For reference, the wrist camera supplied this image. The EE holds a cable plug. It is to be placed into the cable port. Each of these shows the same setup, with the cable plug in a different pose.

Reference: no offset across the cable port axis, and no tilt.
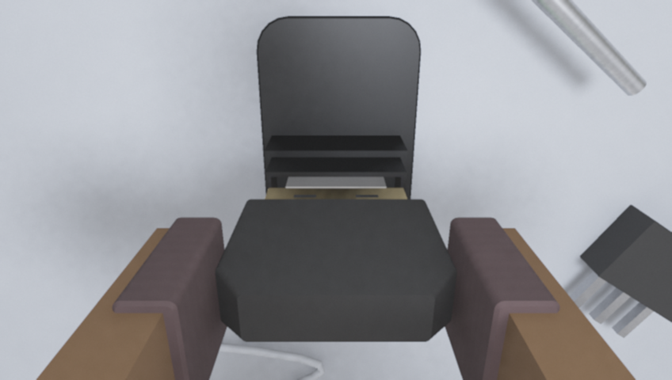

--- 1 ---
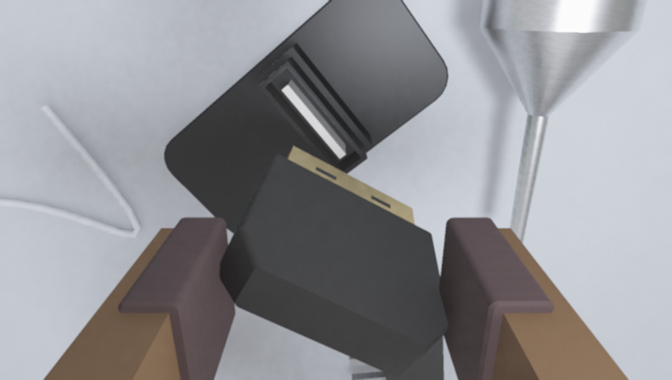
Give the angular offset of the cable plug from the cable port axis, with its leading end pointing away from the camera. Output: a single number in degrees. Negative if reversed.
-6.6
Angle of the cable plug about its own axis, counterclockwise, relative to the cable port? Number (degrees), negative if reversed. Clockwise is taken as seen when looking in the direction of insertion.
22.3
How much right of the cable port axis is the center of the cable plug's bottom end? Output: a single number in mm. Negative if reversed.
10
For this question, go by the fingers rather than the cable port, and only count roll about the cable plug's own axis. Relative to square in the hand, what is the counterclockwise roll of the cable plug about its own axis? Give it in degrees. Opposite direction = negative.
-28.6
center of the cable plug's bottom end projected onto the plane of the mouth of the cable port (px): (344, 156)
